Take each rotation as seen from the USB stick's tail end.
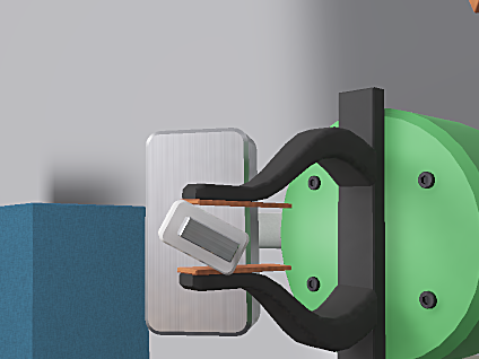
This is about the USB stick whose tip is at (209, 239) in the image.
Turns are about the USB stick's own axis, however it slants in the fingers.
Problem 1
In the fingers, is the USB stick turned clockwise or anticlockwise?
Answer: Anticlockwise
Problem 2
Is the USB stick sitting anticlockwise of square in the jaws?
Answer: Yes
